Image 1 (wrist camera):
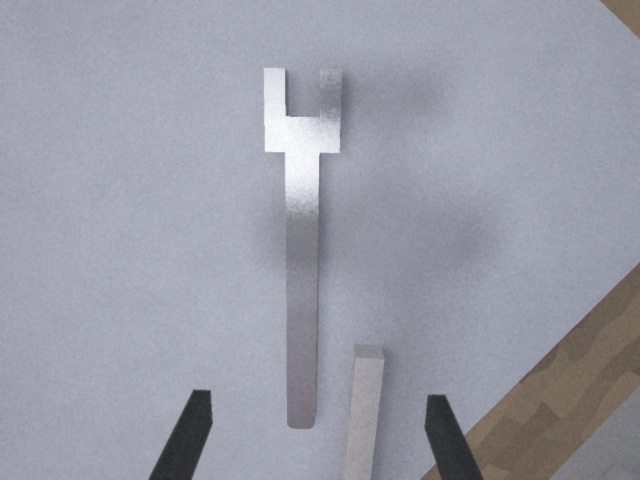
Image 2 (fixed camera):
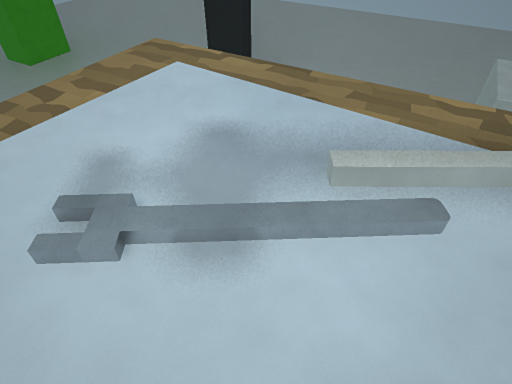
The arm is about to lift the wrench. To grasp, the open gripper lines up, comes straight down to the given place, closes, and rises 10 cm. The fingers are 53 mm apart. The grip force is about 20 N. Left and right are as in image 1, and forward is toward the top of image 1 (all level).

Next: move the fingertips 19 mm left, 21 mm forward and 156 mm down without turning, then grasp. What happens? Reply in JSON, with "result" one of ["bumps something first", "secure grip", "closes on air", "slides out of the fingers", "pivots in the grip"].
{"result": "secure grip"}

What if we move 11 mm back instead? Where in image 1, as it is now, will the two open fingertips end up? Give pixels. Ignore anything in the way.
[214, 443] and [422, 447]

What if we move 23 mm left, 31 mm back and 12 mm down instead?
[154, 466] and [332, 470]

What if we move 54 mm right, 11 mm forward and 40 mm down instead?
[402, 301] and [561, 304]

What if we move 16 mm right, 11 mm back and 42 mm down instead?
[289, 354] and [439, 357]

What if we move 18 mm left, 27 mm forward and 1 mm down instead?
[127, 304] and [354, 308]

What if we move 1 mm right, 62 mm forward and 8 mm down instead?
[205, 150] and [437, 155]

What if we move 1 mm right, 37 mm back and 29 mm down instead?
[245, 443] and [400, 446]
